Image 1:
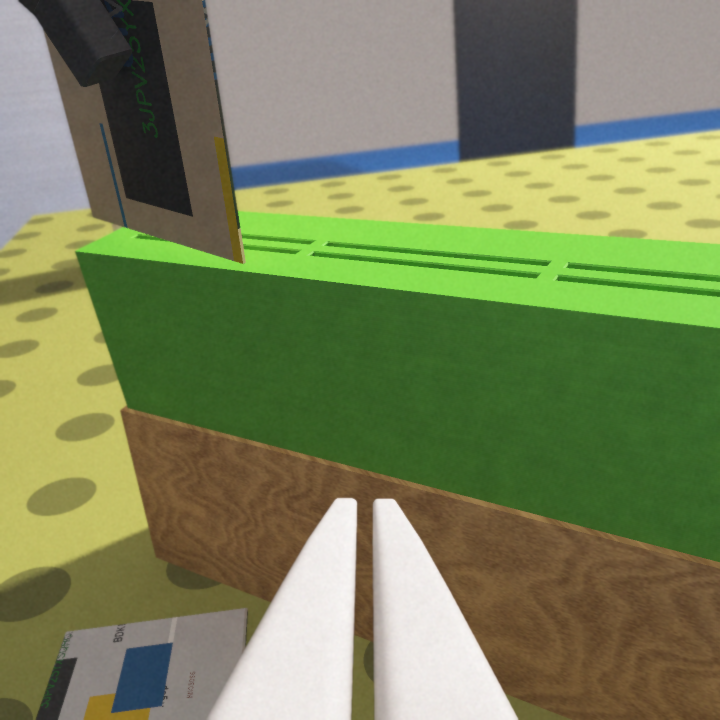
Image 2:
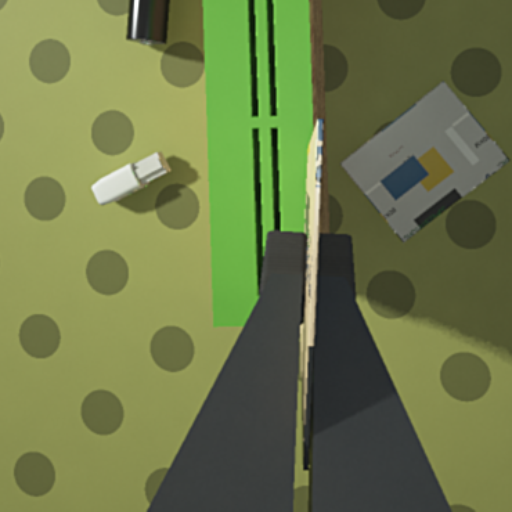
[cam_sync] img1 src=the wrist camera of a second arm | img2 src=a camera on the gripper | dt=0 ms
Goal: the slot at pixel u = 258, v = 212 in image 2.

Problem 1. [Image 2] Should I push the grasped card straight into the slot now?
Not yet. Swing the grasped card's rear end 6.8 deg toward the bottom of the picture, pivoting on its leading end. Twist it 4.6 deg anticlockwise, as seen from its rear end. Move the grasped card 15.7 mm to the left and 5.3 mm toward the top of the picture. Then guide it straight in.
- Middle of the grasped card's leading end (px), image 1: [164, 239]
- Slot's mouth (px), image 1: [225, 234]
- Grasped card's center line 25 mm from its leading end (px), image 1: [142, 140]
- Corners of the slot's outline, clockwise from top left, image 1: [147, 229], [153, 226], [314, 240], [309, 243]
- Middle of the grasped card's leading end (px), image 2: [305, 231]
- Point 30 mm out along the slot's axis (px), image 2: [247, 232]
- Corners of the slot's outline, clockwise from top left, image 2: [252, 129], [259, 128], [264, 295], [257, 295]
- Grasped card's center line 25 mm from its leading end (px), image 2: [307, 240]
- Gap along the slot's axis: 4.4 mm
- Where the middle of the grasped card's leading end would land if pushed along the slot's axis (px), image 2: [305, 228]
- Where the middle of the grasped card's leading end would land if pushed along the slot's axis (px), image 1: [168, 255]
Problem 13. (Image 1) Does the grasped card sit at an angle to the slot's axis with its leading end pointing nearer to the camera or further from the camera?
Further
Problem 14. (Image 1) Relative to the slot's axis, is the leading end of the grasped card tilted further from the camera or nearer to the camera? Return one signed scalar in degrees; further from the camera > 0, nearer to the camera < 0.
6.1
